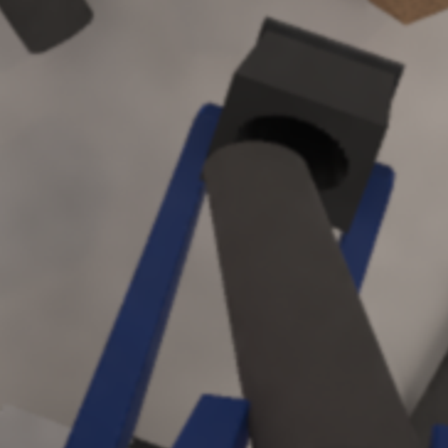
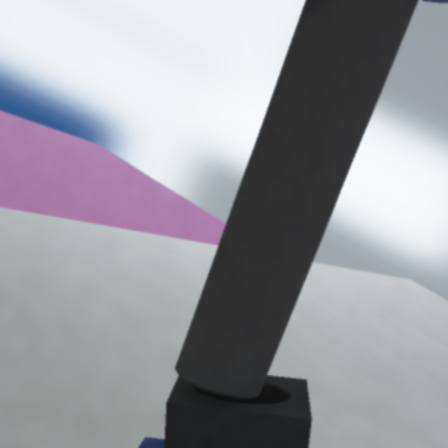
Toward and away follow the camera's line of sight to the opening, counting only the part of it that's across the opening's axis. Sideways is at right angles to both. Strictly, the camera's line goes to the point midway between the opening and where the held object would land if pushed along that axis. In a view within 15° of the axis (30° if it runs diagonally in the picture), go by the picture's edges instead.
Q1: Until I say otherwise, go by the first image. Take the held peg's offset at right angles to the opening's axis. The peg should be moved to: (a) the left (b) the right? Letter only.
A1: b
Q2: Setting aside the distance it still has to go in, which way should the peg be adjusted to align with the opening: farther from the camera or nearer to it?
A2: Nearer
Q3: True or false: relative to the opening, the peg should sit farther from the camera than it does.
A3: False
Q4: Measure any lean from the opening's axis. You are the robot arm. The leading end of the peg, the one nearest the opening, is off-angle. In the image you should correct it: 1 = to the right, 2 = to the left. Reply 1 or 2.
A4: 1
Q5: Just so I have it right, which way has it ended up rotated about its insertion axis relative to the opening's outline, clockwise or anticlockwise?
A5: Anticlockwise
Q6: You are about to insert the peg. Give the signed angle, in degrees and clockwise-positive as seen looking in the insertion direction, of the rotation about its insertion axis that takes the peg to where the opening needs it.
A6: +12.1°
